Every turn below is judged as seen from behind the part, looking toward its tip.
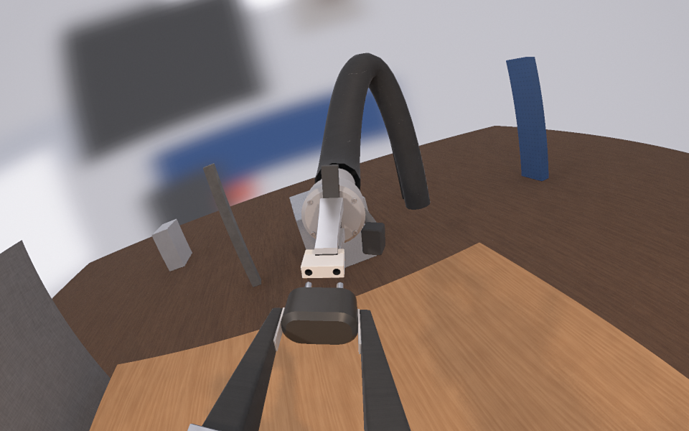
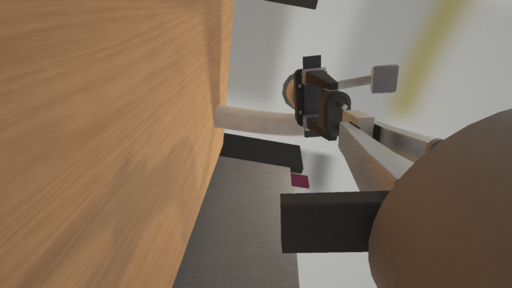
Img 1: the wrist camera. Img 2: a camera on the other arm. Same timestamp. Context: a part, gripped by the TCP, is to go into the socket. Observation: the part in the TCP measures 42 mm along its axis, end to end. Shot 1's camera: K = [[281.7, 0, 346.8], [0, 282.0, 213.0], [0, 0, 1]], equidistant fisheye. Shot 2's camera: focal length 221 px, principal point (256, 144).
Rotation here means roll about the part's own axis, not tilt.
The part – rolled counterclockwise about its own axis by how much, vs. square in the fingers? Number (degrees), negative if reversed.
0
